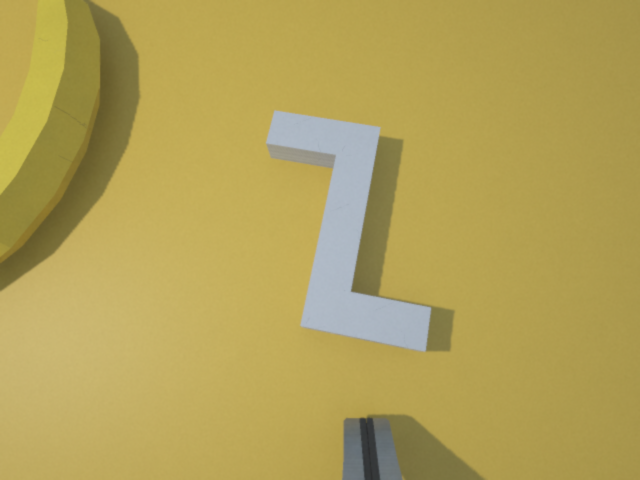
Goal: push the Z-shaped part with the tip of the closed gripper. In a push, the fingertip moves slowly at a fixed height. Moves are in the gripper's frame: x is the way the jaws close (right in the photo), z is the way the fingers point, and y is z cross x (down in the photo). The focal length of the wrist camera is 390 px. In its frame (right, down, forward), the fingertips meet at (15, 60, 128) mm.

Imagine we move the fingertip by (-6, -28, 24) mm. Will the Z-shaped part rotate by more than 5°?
No

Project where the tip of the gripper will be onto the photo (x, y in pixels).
(346, 308)
